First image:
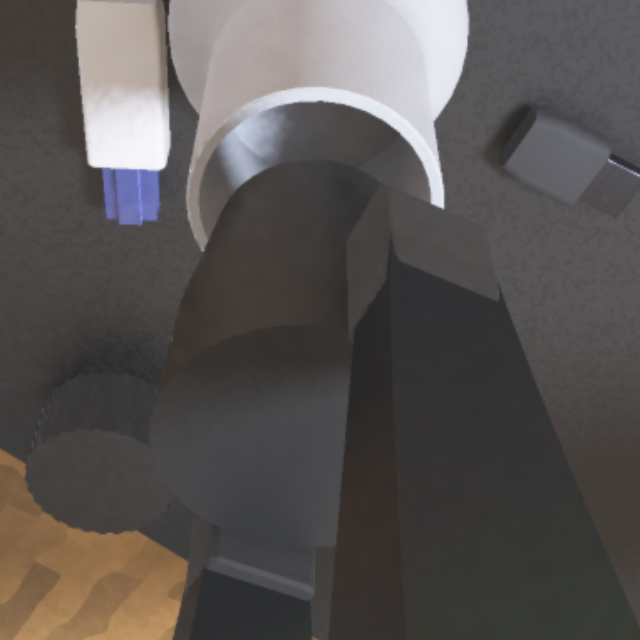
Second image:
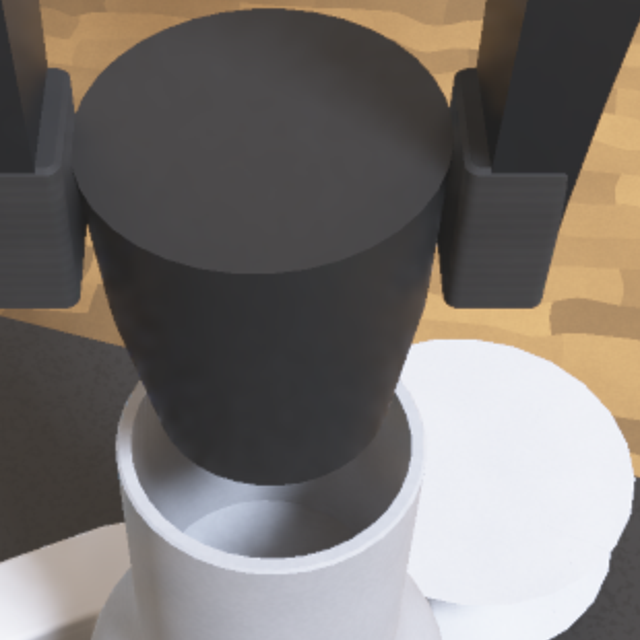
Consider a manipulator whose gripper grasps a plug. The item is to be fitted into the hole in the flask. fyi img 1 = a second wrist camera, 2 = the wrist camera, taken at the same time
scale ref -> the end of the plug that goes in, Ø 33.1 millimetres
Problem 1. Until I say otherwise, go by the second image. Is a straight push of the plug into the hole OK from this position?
Not yet. Tilt the plug's rear end 2° right, pivoting on its leading end. Then guide it straight in.
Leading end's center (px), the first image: (313, 243)
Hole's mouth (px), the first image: (315, 207)
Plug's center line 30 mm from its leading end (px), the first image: (308, 392)
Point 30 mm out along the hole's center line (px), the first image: (312, 335)
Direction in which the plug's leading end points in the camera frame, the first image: [0.01, -0.65, 0.76]
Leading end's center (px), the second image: (272, 388)
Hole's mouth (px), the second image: (271, 438)
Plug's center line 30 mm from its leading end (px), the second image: (264, 199)
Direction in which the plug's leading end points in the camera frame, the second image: [0.04, 0.57, 0.82]
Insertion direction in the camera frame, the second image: [0.00, 0.58, 0.81]
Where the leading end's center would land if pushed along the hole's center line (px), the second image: (271, 437)
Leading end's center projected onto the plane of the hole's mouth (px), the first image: (314, 207)
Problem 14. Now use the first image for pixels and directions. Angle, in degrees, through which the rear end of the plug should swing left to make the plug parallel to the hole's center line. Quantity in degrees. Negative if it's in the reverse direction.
0
